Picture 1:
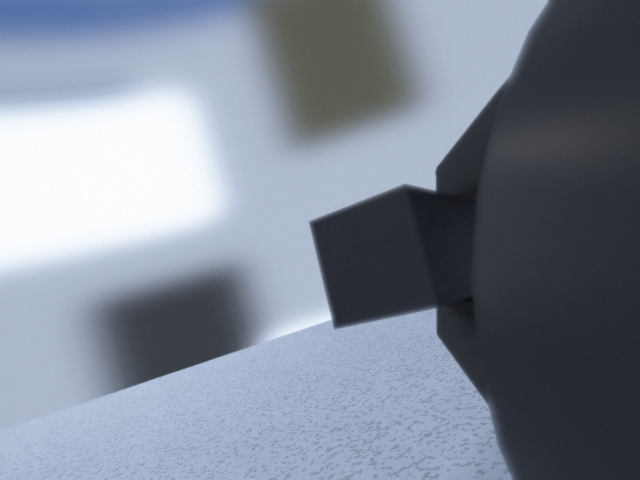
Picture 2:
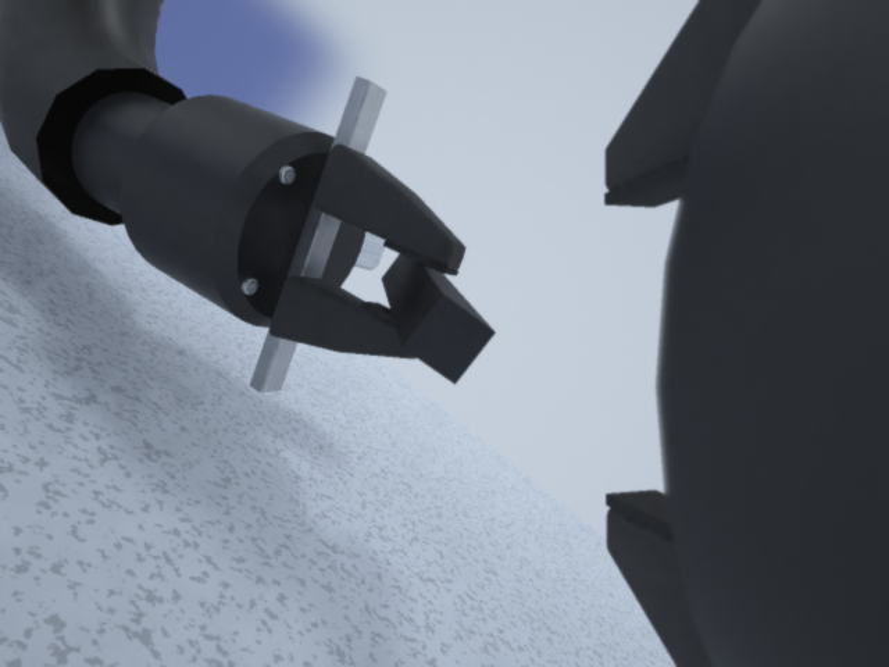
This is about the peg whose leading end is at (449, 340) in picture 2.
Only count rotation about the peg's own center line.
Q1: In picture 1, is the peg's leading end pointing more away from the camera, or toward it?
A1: Away
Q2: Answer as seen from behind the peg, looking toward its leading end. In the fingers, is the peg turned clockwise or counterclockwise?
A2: Counterclockwise
